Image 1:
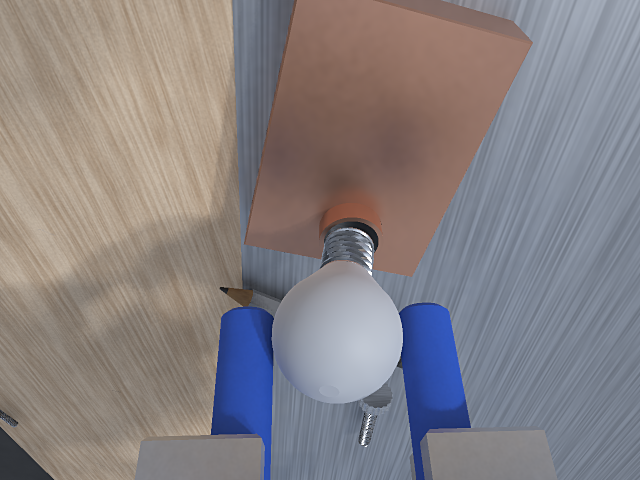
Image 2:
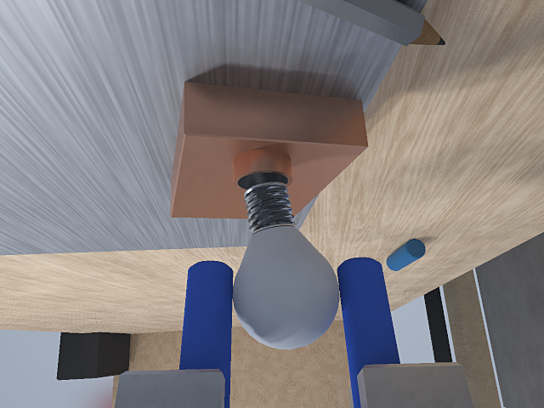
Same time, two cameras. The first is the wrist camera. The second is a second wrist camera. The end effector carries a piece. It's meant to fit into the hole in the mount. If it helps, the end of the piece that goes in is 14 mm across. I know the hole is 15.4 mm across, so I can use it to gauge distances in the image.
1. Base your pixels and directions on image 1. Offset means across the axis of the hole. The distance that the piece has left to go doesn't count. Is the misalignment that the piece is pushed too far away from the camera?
No

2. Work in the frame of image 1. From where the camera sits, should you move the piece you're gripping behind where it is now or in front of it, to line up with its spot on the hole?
Behind

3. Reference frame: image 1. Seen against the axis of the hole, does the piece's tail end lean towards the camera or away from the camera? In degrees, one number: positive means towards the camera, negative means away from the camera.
0
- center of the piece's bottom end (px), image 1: (349, 245)
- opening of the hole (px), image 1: (351, 242)
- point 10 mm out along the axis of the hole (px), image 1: (352, 267)
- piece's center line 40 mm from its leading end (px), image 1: (332, 365)
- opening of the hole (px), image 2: (263, 182)
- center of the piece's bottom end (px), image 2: (265, 190)
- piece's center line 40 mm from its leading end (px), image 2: (291, 324)
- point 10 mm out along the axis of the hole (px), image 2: (264, 213)
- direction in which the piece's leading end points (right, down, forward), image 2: [-0.19, -0.93, 0.32]
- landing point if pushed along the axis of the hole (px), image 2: (264, 183)
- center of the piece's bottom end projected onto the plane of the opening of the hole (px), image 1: (349, 240)

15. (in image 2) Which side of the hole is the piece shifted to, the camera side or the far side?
The far side, 1.0 mm.

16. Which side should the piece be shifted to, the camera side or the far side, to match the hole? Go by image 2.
The camera side, 1.0 mm.
